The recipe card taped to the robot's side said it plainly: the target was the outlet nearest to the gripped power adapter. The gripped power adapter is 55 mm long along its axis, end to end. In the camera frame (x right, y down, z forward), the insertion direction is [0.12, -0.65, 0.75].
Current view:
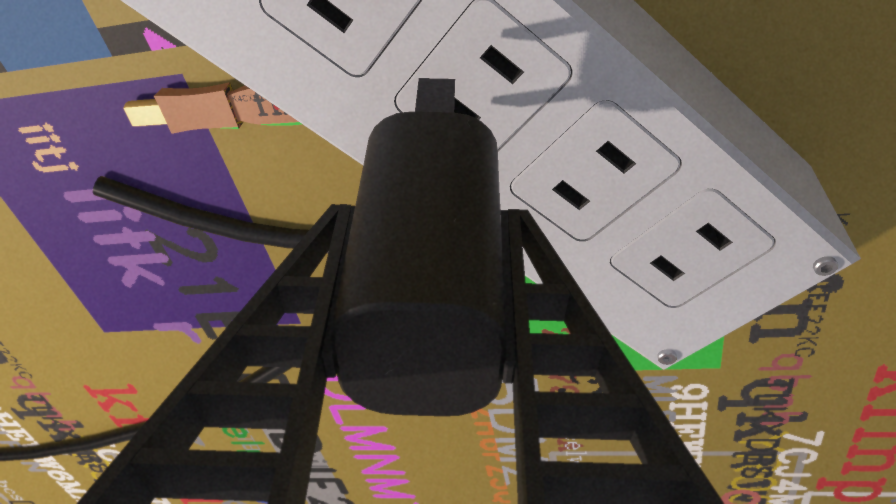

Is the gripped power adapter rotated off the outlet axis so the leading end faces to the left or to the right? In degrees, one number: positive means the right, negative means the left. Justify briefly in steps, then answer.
Leading end at (436, 112)
50 mm back along its center line: (421, 332)
If it were straight, that would be at (383, 313)
The difference has a component of 41.0 px to the right
At about 8.08 px/mm, that's 41.0 / 8.08 = 5.1 mm
Its rear end leans asin(5.1 / 50) = 6° that way, so its leading end points to the left
=> -6
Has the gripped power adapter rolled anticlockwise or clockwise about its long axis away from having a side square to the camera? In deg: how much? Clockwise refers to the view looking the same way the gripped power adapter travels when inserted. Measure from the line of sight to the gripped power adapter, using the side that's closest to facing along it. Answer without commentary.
Anticlockwise, 3 degrees
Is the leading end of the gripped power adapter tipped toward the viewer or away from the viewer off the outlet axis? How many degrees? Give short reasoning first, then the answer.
If it were straight, the gripped power adapter would be seen about 30° from end-on
It's seen about 33° from end-on
Its rear end leans 33 - 30 = 3° away from the viewer, so its leading end points toward the viewer
=> Toward, 3 degrees
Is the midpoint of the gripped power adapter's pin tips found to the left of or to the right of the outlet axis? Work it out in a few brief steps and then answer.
Leading end at (436, 112), outlet at (480, 88)
Gap along the axis ≈ 10.7 mm
Pushed straight in, it lands at (444, 85)
Its miss has a component of 35.9 px to the left
Scale that way ≈ 5.21 px/mm
Offset = 35.9 / 5.21 = 6.9 mm
=> Left
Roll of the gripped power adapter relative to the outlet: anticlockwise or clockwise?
Anticlockwise
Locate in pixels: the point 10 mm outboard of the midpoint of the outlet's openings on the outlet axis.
(475, 114)
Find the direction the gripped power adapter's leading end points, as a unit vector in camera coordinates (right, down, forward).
[0.03, -0.70, 0.71]
